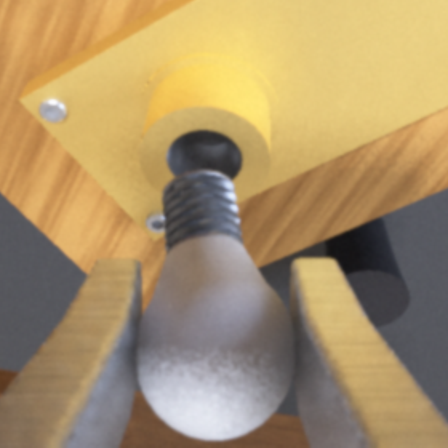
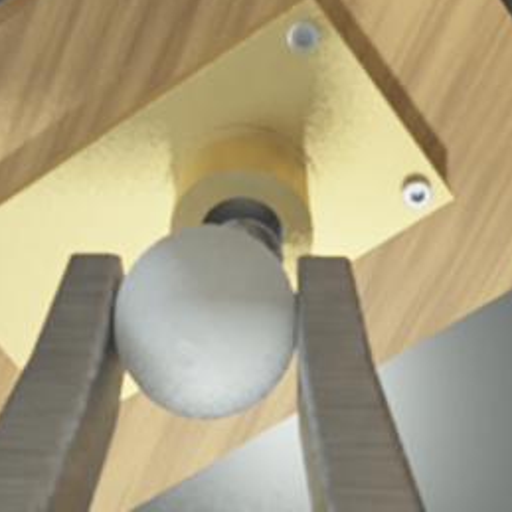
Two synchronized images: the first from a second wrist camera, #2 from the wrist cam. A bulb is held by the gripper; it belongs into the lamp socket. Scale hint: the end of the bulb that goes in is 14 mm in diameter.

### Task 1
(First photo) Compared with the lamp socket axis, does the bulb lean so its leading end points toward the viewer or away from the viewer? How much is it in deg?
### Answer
13 degrees toward
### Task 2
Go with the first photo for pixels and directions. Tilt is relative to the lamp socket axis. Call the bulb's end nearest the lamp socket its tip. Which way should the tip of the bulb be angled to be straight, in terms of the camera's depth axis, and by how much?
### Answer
Away from the camera, 13°
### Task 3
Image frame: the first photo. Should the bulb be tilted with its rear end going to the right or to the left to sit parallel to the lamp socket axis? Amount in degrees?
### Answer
11 degrees left
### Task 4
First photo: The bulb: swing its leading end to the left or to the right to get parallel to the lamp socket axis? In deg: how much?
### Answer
11 degrees right
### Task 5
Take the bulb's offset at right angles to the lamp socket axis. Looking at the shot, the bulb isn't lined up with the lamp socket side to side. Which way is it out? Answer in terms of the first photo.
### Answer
Left
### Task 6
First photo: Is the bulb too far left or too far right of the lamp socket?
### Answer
left
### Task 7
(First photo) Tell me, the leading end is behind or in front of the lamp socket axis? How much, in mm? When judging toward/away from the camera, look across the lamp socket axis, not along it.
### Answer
0.4 mm behind
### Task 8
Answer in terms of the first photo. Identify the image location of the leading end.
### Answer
x=197, y=190
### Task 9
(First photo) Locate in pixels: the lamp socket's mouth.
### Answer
x=204, y=160
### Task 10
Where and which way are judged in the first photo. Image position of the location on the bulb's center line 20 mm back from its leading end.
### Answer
x=209, y=289
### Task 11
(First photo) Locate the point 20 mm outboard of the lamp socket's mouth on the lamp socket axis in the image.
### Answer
x=196, y=234
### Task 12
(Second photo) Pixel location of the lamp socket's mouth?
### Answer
x=241, y=235
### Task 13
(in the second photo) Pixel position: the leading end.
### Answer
x=245, y=257
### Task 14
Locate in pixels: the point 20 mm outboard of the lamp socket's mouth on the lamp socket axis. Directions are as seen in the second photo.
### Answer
x=240, y=297
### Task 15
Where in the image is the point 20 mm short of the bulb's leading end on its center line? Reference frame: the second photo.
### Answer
x=221, y=295
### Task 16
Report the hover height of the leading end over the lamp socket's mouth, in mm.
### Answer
8.3
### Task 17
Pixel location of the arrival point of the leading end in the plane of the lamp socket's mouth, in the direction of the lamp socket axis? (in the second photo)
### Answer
x=245, y=233
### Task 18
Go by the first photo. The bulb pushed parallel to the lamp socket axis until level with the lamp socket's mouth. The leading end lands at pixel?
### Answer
x=201, y=161
